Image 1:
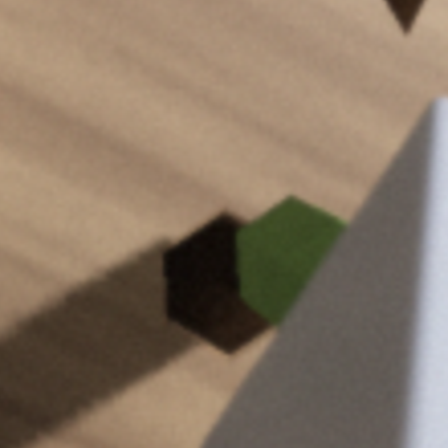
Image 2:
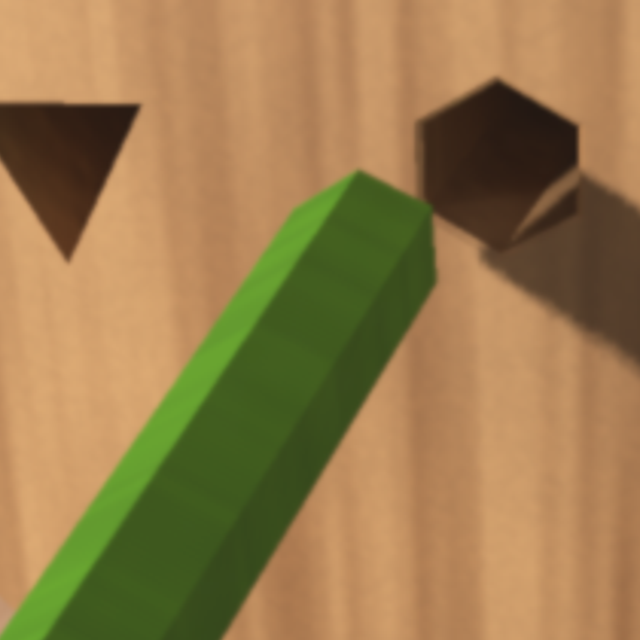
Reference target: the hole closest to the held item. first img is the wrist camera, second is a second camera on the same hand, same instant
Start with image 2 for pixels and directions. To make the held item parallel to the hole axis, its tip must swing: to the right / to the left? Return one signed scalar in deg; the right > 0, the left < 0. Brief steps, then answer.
Tip at (365, 245)
30 mm back along its center line: (175, 539)
If it were straight, that would be at (147, 518)
The difference has a component of 31.2 px to the right
At about 20.02 px/mm, that's 31.2 / 20.02 = 1.6 mm
Its back end leans asin(1.6 / 30) = 3° that way, so its tip points to the left
=> +3
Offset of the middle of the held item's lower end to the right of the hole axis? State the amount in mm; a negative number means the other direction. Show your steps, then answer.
Tip at (365, 245), hole at (497, 170)
Gap along the axis ≈ 11.6 mm
Pushed straight in, it lands at (436, 156)
Its miss has a component of 63.2 px to the left
Scale that way ≈ 17.36 px/mm
Offset = 63.2 / 17.36 = 3.6 mm
=> -3.6
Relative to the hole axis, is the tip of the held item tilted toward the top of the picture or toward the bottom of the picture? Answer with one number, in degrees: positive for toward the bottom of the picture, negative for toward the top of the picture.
-1
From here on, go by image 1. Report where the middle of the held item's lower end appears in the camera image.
(295, 260)
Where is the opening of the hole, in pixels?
(227, 285)
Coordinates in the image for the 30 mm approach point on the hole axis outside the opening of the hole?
(324, 334)
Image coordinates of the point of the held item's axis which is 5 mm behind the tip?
(308, 268)
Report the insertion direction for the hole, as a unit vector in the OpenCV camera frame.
[-0.25, -0.17, 0.95]
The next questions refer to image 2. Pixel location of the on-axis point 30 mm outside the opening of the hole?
(305, 424)
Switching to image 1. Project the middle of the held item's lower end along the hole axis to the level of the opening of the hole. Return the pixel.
(259, 245)
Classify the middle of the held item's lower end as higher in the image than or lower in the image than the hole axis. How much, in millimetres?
2.8 mm higher
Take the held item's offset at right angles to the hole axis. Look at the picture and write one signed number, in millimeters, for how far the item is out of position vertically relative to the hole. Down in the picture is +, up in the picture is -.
-2.8 mm
